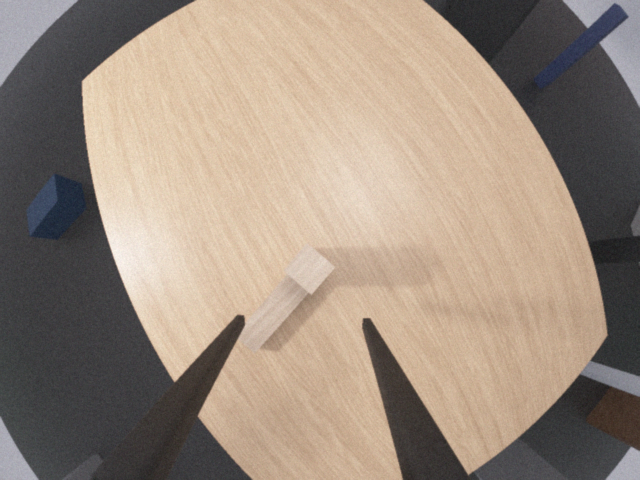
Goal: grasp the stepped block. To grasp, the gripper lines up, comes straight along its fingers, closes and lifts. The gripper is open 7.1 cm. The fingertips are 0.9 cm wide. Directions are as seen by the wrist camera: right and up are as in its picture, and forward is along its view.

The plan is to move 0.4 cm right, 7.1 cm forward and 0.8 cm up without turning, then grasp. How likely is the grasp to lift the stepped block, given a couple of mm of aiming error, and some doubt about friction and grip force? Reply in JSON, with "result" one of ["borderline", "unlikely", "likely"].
{"result": "unlikely"}

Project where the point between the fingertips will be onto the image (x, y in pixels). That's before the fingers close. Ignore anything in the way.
(312, 288)
